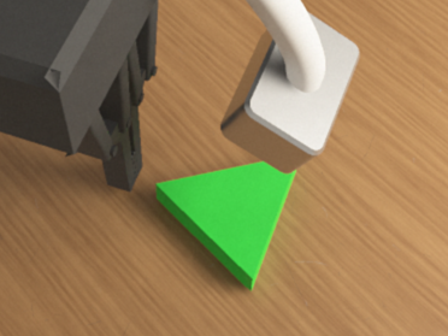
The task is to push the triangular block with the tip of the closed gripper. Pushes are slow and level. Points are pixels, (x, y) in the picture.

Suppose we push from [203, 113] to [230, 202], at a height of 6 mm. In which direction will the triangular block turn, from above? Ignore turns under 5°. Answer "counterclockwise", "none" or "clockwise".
none
